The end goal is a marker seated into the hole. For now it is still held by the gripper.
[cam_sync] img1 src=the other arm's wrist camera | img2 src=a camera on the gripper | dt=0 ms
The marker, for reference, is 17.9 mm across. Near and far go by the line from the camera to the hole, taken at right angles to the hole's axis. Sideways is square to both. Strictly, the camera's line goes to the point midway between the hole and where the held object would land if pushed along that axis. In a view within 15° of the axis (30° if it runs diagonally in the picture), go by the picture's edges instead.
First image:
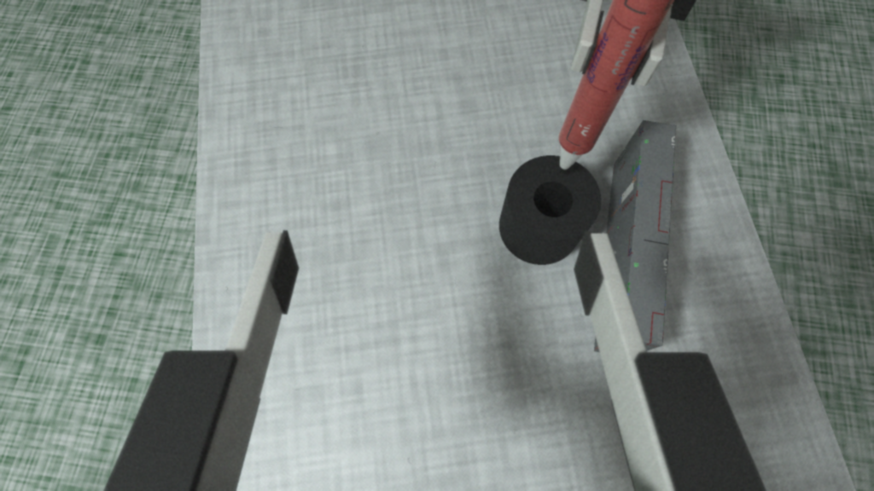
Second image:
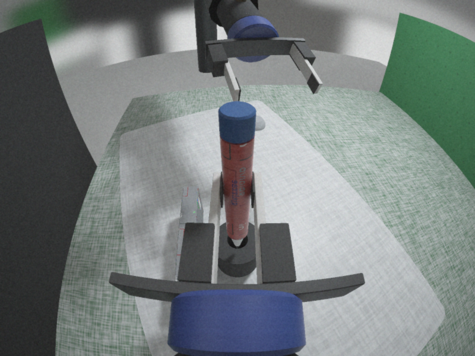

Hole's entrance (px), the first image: (553, 199)
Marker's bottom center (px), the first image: (561, 172)
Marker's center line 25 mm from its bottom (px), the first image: (572, 149)
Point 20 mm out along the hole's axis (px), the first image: (561, 183)
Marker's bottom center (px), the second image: (237, 247)
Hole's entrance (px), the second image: (237, 239)
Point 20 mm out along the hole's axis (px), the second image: (237, 229)
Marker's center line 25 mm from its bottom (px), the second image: (237, 235)
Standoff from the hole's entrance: 8 mm
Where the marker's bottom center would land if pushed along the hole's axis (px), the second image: (237, 250)
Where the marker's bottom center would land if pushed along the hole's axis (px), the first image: (558, 178)
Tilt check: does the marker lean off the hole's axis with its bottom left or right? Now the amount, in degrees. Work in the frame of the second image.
0°
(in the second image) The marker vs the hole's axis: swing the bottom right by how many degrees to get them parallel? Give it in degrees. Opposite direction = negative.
0
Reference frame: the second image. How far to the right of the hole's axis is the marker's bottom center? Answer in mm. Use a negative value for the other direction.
0
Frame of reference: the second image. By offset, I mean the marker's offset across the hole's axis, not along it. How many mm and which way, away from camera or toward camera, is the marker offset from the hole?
13 mm toward the camera.
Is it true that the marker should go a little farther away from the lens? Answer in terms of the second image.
Yes
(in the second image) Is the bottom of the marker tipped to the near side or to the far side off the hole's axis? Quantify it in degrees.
0°
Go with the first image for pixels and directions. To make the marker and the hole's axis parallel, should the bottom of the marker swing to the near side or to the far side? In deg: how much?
0°
